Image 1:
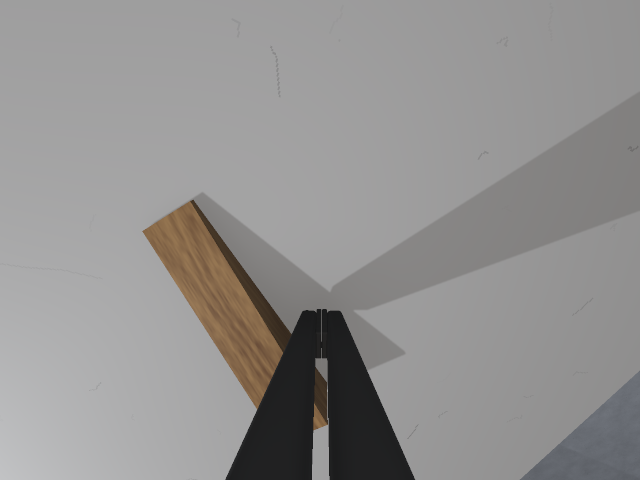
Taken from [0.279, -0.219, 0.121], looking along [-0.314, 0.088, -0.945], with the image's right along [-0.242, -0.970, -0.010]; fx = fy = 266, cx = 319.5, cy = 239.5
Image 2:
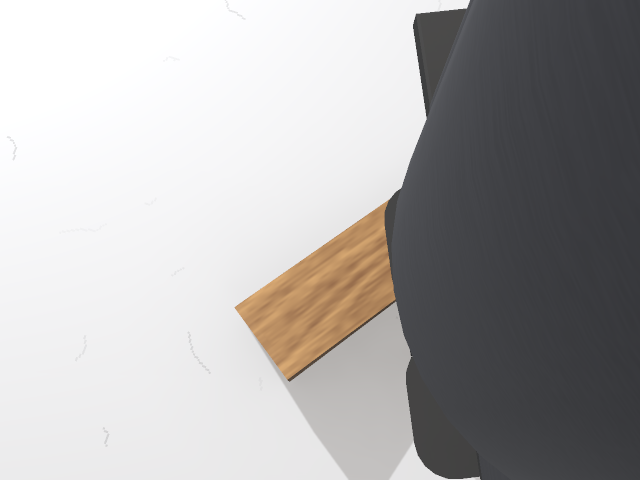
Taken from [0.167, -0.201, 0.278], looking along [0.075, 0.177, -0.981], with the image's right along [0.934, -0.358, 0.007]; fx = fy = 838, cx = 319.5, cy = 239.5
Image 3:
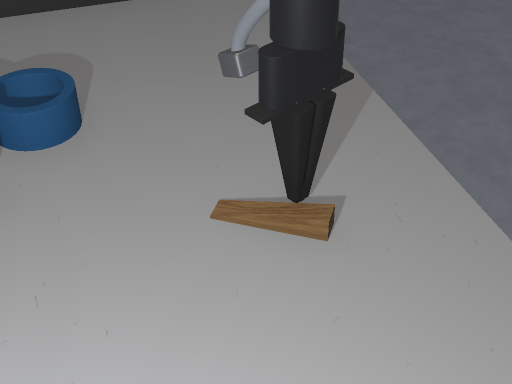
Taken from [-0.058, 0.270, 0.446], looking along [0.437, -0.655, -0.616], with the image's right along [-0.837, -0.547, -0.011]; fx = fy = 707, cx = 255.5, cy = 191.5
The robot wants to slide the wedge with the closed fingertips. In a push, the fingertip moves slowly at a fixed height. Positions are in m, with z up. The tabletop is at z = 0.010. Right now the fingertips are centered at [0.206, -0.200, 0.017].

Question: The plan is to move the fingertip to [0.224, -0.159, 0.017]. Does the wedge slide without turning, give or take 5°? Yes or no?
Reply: No

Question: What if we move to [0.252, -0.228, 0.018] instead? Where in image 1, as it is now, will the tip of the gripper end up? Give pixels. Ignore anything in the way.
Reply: [361, 213]

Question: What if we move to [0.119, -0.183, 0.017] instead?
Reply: [328, 452]
